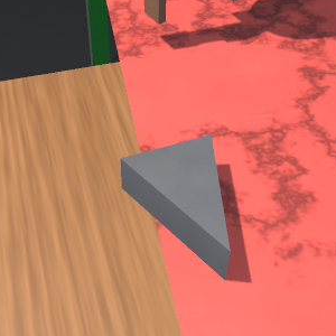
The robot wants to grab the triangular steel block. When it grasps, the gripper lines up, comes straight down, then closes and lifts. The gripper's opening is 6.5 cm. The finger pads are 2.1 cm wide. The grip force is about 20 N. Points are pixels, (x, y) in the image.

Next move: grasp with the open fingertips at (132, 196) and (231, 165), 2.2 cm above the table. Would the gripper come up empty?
No.
